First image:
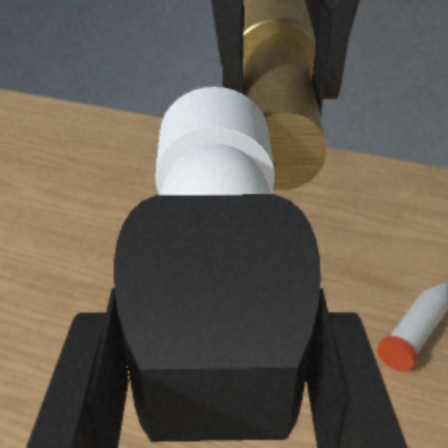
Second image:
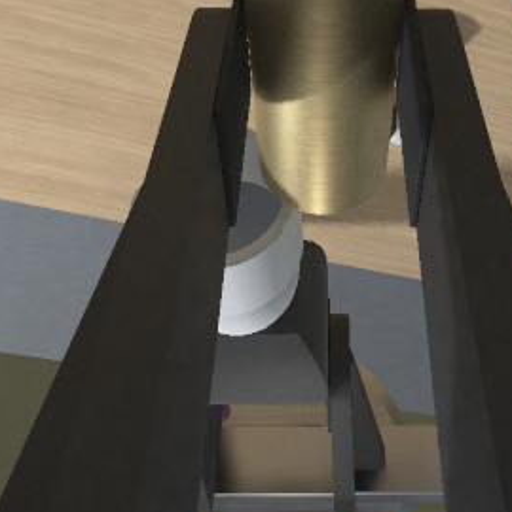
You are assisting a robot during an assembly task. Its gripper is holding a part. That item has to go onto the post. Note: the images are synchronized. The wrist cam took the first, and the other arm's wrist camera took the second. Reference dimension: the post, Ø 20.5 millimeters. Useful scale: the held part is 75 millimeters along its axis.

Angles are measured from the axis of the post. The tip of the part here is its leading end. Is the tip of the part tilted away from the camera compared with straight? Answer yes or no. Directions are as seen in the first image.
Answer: no

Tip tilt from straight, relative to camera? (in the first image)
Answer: 3° toward the camera.

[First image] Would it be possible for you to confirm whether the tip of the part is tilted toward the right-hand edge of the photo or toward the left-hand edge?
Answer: It is tilted toward the left-hand edge.

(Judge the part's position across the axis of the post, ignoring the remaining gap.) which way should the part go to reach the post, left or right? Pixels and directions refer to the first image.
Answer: right

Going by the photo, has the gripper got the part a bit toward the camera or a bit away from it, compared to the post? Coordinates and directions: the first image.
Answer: A bit toward the camera, 5.8 mm.
